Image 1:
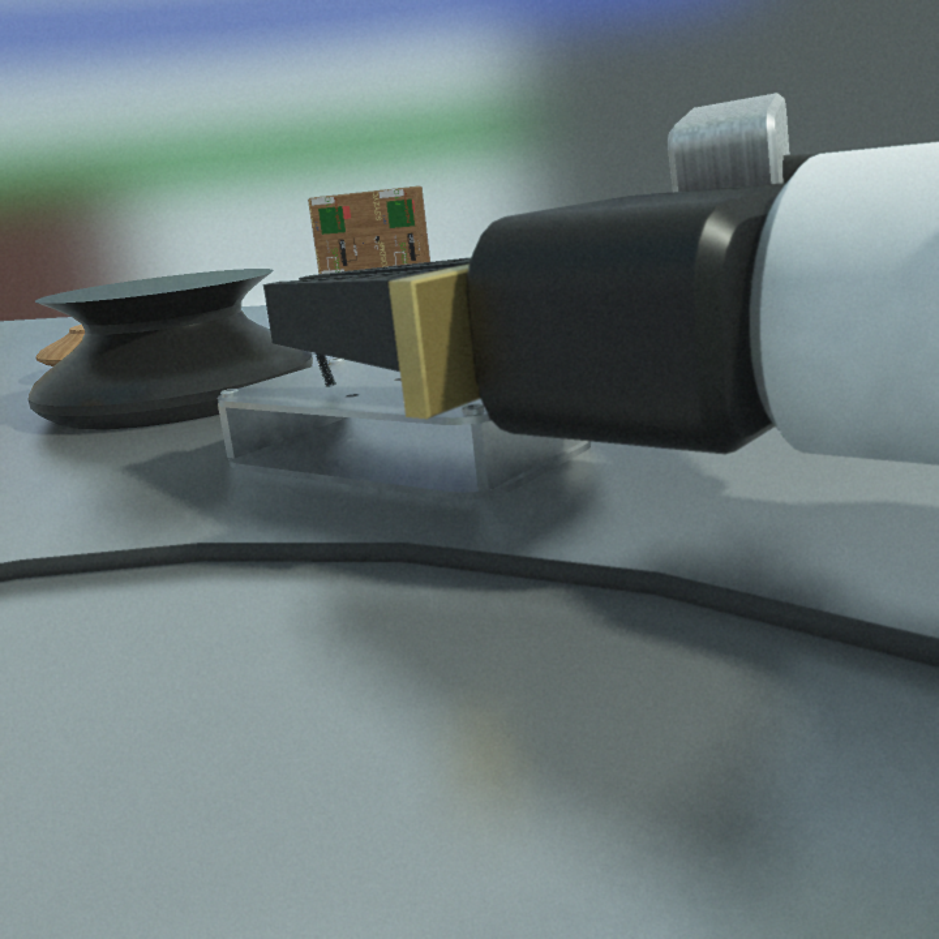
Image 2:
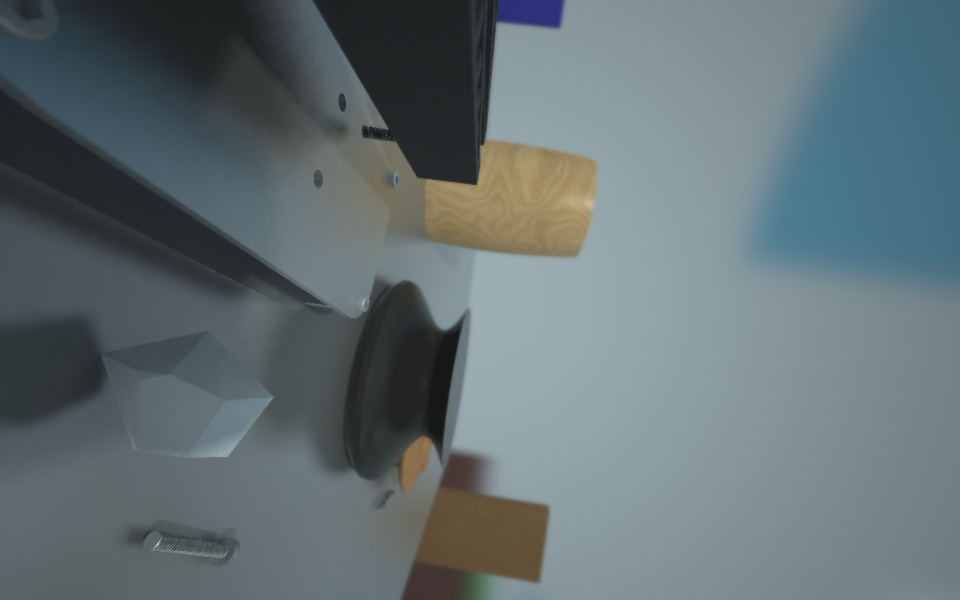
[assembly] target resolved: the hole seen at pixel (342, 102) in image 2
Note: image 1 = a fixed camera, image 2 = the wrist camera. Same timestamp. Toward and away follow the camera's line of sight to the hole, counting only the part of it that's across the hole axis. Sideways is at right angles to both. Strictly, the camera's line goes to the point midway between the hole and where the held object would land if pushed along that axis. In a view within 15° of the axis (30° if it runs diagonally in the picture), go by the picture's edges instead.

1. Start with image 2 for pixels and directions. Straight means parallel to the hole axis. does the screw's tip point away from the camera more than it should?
no

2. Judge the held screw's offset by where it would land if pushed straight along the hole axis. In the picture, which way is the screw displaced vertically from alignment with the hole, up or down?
Down

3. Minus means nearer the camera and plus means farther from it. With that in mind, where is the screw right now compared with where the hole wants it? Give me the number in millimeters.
+5.4 mm
